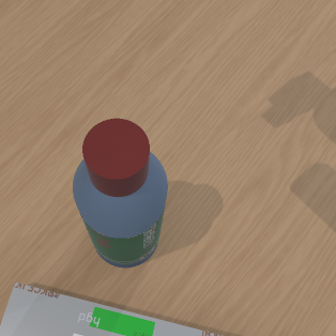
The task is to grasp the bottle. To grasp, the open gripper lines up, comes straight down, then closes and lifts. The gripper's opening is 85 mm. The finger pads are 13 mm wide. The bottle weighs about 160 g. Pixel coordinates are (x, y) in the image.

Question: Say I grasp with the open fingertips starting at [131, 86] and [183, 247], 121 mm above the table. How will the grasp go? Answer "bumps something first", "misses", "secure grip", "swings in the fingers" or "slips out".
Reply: slips out
